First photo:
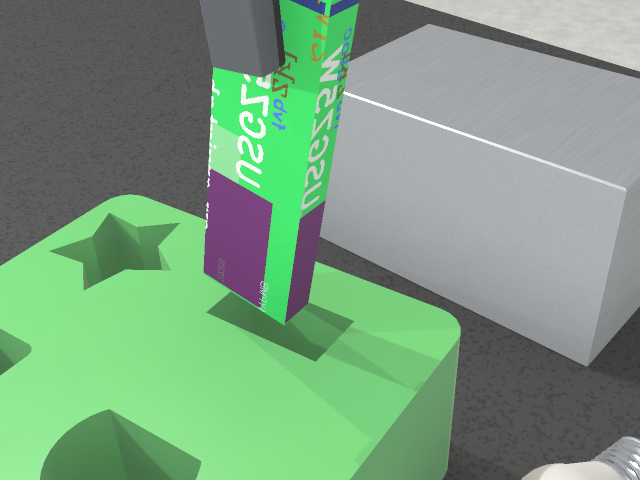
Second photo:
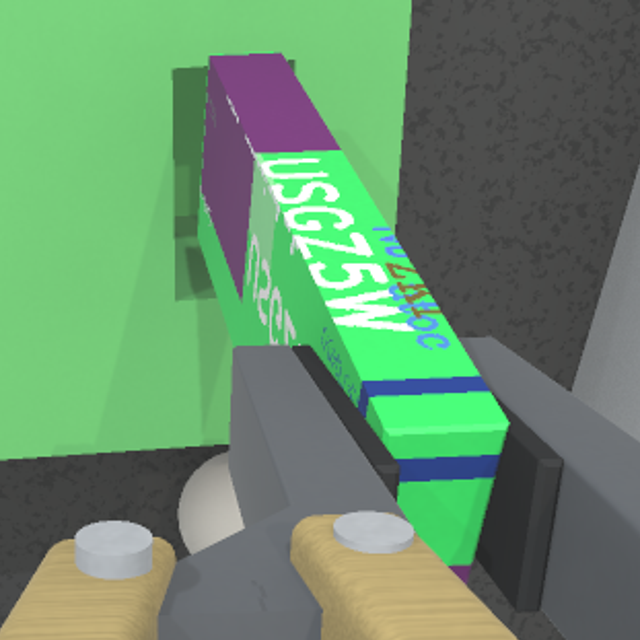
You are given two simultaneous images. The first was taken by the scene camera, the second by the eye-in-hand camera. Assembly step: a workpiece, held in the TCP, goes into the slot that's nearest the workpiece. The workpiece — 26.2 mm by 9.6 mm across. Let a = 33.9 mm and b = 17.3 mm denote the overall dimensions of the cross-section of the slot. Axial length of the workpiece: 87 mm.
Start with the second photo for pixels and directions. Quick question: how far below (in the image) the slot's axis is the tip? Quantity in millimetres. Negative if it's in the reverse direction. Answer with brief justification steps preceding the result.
Tip at [236, 147], slot at [232, 185]
Gap along the axis ≈ 6.0 mm
Pushed straight in, it lands at [229, 138]
Its miss has a component of 47.3 px toward the top of the picture
Scale that way ≈ 7.02 px/mm
Offset = 47.3 / 7.02 = 6.7 mm
Answer: -6.7

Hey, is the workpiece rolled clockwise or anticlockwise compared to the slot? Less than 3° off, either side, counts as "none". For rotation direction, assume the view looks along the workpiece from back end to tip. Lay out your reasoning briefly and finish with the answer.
Across its tip, its midline runs from [202, 148] to [270, 146]
Matched to the slot, that would run from [202, 150] to [270, 144]
So it's rolled about 2° clockwise
Answer: none

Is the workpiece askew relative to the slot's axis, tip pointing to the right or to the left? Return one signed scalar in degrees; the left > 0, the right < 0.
1

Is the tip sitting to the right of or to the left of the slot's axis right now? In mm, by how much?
1.0 mm left

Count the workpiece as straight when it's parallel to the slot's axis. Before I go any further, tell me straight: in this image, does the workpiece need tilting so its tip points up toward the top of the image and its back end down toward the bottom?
No

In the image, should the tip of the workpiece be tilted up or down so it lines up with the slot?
down

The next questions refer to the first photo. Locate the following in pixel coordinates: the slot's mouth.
[279, 316]

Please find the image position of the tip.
[255, 290]

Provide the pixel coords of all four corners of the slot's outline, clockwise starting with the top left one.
[205, 312], [247, 277], [354, 321], [315, 361]

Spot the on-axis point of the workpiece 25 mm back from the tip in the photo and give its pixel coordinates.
[263, 213]

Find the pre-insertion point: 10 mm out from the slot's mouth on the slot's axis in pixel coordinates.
[277, 285]

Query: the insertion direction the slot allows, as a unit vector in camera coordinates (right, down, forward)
[0.03, 0.82, 0.57]

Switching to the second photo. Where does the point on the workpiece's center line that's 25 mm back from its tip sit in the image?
[271, 226]

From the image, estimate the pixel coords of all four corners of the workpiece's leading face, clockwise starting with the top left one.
[208, 53], [280, 50], [262, 232], [196, 235]

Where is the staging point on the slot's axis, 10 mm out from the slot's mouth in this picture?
[244, 202]

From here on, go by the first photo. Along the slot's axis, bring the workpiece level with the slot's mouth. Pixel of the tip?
[256, 308]
